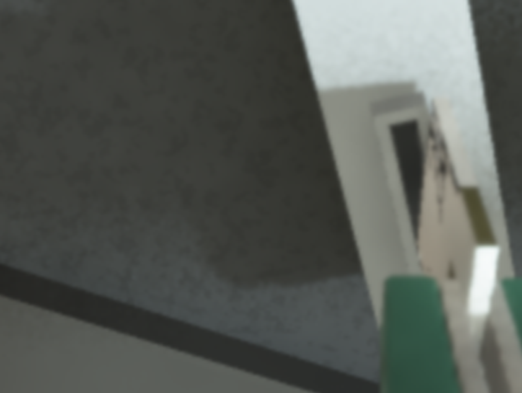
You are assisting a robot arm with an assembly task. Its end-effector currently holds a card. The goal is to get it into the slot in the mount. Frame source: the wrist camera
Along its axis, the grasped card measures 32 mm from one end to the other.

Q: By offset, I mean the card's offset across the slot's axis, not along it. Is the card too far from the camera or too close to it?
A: Too close to the camera, by 4 mm.
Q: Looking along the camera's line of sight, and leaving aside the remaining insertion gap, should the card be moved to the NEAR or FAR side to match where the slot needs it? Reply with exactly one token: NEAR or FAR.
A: FAR
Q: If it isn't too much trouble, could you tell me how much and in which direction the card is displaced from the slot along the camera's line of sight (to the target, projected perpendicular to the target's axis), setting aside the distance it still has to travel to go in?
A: 4 mm toward the camera
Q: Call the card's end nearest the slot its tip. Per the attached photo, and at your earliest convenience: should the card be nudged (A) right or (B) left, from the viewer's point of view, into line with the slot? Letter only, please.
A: B
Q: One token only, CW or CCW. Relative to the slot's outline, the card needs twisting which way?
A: CCW
